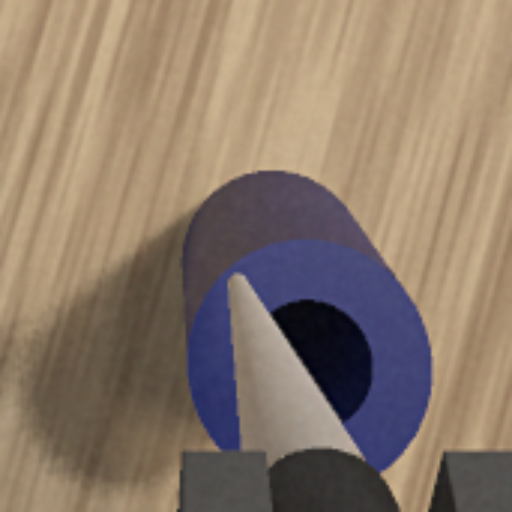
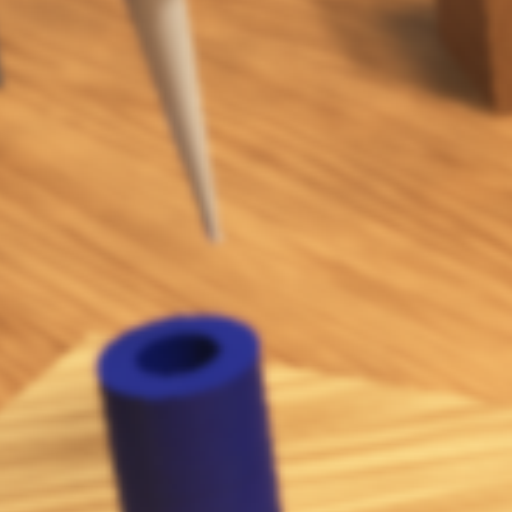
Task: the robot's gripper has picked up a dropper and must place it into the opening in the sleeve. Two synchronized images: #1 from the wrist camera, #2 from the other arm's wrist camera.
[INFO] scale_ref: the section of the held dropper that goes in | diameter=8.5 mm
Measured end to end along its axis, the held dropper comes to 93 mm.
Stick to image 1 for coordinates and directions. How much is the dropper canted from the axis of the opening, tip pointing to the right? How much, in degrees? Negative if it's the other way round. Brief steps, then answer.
Tip at (237, 283)
30 mm back along its center line: (286, 426)
If it were straight, that would be at (257, 376)
The difference has a component of 28.4 px to the right
At about 14.73 px/mm, that's 28.4 / 14.73 = 1.9 mm
Its back end leans asin(1.9 / 30) = 4° that way, so its tip points to the left
Answer: -4
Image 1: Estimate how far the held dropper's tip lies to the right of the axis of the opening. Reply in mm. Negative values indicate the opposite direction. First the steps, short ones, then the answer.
Tip at (237, 283), opening at (309, 365)
Gap along the axis ≈ 11.8 mm
Pushed straight in, it lands at (231, 257)
Its miss has a component of 75.7 px to the left
Scale that way ≈ 10.66 px/mm
Offset = 75.7 / 10.66 = 7.1 mm
Answer: -7.1
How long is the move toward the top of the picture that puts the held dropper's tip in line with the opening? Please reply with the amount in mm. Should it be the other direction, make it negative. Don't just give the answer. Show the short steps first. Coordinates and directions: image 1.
Tip at (237, 283), opening at (309, 365)
Gap along the axis ≈ 11.8 mm
Pushed straight in, it lands at (231, 257)
Its miss has a component of 106.8 px toward the top of the picture
Scale that way ≈ 11.0 px/mm
Offset = 106.8 / 11.0 = 9.7 mm
Answer: -9.7
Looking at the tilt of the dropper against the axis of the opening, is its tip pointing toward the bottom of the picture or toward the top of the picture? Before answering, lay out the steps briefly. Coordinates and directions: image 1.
Tip at (237, 283)
30 mm back along its center line: (286, 426)
If it were straight, that would be at (257, 376)
The difference has a component of 50.0 px toward the bottom of the picture
At about 15.3 px/mm, that's 50.0 / 15.3 = 3.3 mm
Its back end leans asin(3.3 / 30) = 6° that way, so its tip points toward the top of the picture
Answer: Up
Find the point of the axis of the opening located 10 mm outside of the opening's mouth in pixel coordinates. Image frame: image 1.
(319, 395)
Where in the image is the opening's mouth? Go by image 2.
(177, 353)
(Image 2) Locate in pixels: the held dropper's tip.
(214, 240)
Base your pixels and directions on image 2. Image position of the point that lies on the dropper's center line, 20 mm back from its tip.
(184, 119)
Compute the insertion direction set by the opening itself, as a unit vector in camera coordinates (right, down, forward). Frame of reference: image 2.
[0.06, 0.91, 0.41]
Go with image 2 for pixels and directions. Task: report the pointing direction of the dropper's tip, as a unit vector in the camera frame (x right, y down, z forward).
[0.12, 0.85, 0.51]
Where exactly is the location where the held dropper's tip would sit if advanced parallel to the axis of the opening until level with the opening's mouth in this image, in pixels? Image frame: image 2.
(225, 313)
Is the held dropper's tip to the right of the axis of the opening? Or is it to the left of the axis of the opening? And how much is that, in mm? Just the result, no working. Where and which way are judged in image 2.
7.3 mm right
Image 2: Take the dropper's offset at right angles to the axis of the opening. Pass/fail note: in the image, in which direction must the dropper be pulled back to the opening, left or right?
Left
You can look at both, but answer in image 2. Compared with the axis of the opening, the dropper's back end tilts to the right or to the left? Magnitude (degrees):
5° left
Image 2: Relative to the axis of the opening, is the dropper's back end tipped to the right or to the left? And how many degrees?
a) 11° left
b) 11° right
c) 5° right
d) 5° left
d
